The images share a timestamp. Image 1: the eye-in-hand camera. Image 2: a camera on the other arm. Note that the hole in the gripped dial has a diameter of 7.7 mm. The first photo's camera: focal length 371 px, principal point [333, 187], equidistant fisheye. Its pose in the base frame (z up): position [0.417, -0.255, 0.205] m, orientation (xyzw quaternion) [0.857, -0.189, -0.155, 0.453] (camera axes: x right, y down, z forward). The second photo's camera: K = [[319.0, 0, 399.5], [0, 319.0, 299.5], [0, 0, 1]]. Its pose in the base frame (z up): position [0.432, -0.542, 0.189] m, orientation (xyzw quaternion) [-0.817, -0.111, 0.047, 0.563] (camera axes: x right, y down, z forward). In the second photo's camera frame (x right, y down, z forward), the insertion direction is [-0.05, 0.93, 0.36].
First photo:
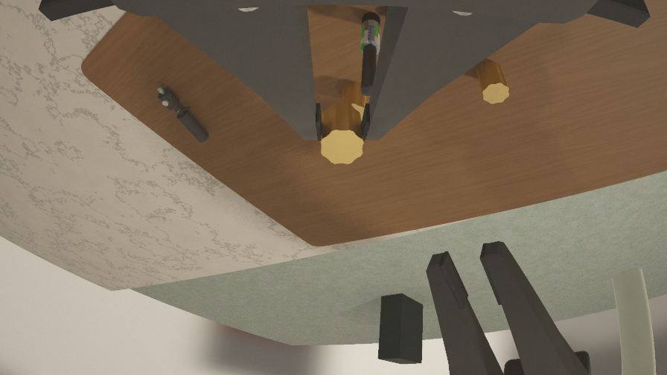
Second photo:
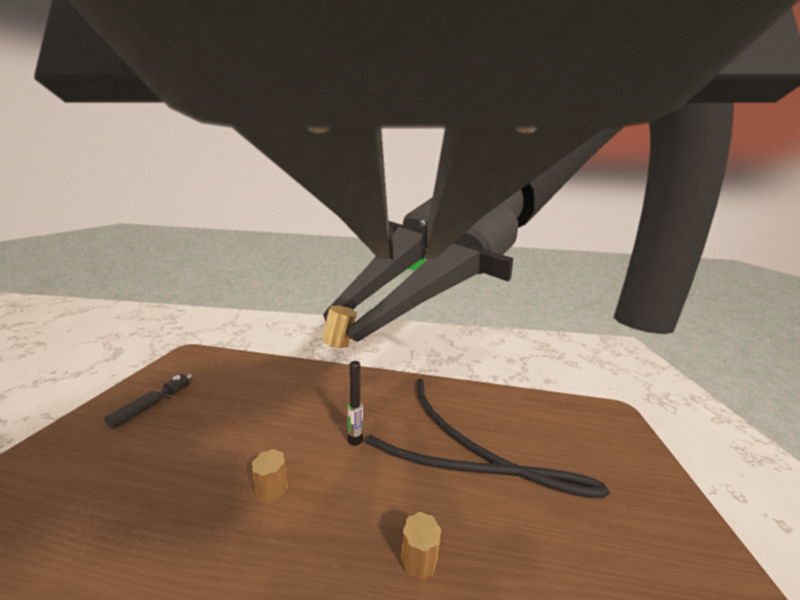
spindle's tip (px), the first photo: [368, 91]
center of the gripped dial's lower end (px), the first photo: [341, 119]
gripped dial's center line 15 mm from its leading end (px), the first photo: [341, 136]
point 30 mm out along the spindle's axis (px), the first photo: [365, 137]
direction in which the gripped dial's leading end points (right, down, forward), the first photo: [0.00, -0.68, 0.74]
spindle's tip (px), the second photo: [355, 362]
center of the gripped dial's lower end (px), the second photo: [335, 342]
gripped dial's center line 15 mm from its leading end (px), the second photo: [340, 321]
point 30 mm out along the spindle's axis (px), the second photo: [354, 323]
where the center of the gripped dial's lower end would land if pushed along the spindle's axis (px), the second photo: [336, 359]
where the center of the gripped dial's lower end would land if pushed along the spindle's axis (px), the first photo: [343, 99]

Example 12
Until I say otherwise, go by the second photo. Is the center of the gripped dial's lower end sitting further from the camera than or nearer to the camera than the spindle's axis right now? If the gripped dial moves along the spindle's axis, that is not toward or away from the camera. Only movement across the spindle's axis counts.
further

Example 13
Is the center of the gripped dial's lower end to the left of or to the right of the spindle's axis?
left

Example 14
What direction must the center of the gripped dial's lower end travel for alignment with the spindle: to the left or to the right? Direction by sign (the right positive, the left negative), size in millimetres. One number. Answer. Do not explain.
13

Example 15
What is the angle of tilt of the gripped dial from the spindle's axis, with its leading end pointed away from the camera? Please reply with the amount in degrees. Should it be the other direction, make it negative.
-5

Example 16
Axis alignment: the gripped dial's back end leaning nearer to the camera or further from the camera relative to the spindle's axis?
further

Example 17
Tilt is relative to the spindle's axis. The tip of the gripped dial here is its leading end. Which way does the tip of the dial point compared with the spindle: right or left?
Left

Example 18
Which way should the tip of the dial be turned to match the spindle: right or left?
Right

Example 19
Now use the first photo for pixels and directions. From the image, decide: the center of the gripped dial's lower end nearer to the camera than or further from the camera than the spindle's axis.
further

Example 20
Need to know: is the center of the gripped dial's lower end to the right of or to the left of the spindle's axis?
left
